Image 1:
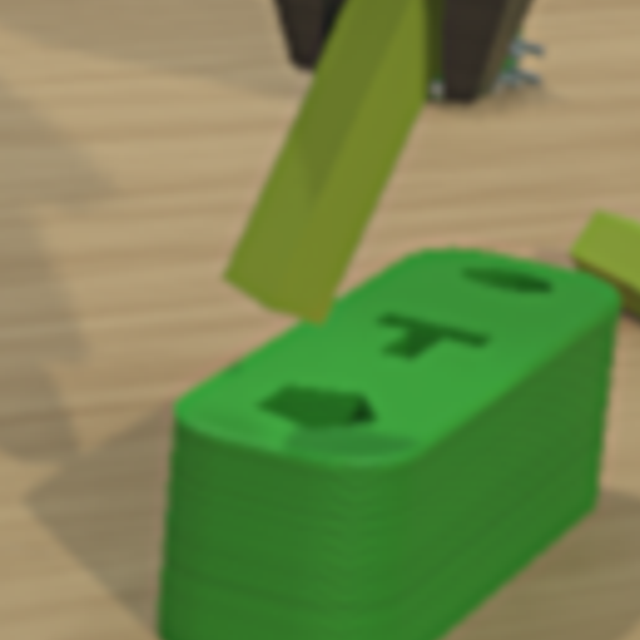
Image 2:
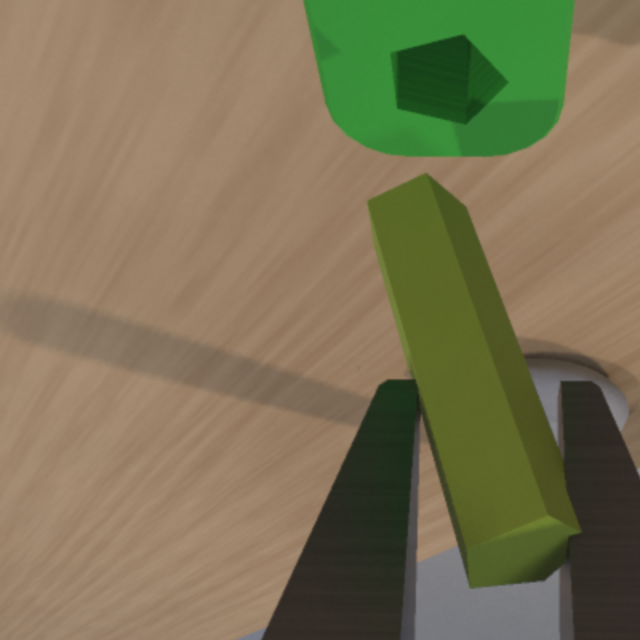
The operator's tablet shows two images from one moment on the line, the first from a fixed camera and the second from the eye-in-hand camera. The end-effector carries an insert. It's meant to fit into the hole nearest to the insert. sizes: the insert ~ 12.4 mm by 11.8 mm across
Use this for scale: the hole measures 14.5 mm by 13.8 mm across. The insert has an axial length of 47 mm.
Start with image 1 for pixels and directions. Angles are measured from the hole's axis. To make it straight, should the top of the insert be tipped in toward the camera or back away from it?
It should be tipped 5 degrees in toward the camera.
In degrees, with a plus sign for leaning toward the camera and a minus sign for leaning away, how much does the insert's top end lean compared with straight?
-5°
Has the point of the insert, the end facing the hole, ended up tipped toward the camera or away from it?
Toward the camera
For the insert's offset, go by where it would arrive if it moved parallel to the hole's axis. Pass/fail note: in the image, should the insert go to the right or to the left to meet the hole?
To the right
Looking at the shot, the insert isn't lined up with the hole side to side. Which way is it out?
Left
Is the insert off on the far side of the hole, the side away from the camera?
No
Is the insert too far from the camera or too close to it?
Too close to the camera, by 5.3 mm.
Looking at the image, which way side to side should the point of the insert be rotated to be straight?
Right
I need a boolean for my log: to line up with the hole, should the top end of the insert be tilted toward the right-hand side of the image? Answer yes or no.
no
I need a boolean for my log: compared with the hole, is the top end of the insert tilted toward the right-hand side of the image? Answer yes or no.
yes
